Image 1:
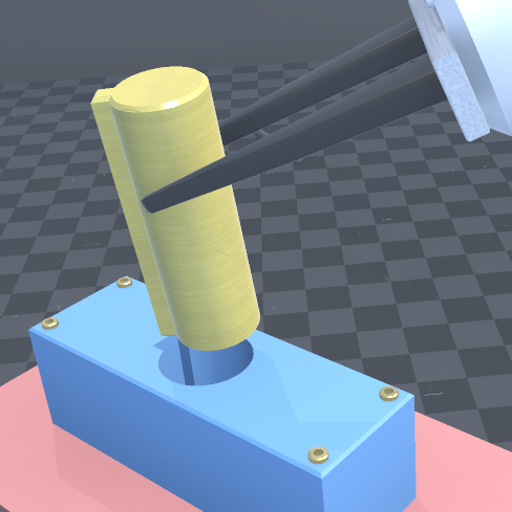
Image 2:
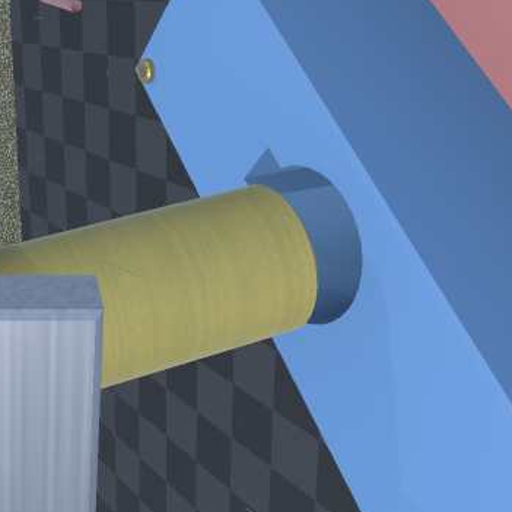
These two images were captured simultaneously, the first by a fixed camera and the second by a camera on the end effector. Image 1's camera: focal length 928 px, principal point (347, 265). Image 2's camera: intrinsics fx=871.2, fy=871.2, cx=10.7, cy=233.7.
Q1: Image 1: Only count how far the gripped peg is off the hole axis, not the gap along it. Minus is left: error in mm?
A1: 5.5 mm

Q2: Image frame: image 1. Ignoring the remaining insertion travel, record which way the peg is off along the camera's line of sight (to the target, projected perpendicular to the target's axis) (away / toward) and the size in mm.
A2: Away, 0.7 mm

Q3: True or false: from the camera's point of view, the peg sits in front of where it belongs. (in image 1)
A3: False

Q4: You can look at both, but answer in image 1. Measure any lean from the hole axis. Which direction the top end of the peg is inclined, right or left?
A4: It is inclined to the left.

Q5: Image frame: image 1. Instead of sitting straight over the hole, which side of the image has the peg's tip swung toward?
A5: Right

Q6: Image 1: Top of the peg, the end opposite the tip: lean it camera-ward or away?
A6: Away

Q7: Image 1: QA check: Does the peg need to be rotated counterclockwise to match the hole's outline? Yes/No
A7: No
